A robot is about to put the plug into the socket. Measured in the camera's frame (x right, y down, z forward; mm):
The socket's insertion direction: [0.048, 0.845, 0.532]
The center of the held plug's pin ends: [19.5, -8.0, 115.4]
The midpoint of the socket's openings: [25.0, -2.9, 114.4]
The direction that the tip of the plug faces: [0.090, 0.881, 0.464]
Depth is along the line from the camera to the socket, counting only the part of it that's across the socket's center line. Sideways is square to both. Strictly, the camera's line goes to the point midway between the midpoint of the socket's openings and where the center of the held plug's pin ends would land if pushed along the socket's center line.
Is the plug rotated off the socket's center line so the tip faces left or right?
Right
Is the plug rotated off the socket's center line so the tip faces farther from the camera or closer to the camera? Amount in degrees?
Closer, 4°
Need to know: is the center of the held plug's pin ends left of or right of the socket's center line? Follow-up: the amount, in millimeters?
Left, 5.9 mm
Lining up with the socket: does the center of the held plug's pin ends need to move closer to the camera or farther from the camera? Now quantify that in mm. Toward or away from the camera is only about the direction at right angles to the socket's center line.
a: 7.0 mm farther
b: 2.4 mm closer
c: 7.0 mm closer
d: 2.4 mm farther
b
